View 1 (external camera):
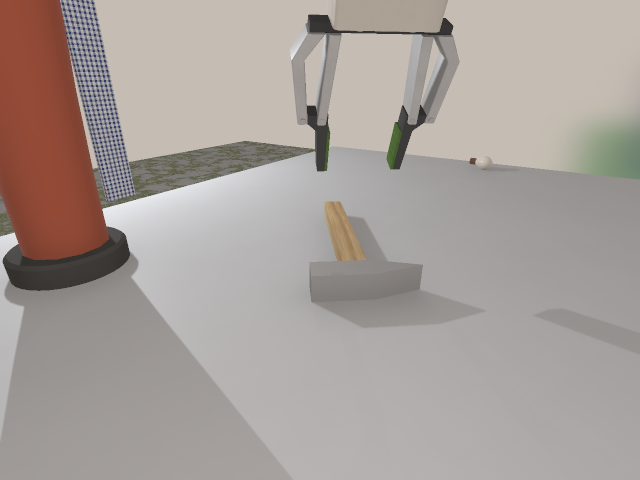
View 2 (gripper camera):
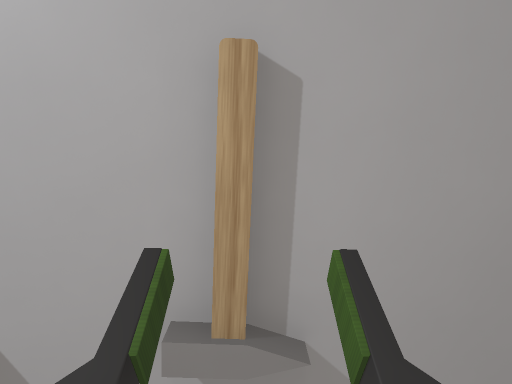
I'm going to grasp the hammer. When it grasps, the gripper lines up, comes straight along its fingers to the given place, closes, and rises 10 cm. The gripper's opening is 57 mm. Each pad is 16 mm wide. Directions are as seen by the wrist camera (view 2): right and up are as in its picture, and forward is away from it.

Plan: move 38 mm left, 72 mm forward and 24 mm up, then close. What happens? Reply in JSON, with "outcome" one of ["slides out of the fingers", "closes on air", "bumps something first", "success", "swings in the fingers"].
{"outcome": "bumps something first"}

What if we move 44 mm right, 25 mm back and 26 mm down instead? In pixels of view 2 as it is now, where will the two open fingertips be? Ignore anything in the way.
(301, 373) and (498, 373)

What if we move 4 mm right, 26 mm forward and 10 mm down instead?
(196, 273) and (325, 274)

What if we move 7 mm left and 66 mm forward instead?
(189, 238) and (290, 239)

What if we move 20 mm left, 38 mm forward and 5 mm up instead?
(148, 236) and (268, 237)

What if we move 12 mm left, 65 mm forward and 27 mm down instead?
(180, 287) and (282, 287)

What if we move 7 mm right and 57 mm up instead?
(191, 105) and (348, 107)

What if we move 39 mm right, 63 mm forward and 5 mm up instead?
(272, 230) and (375, 231)
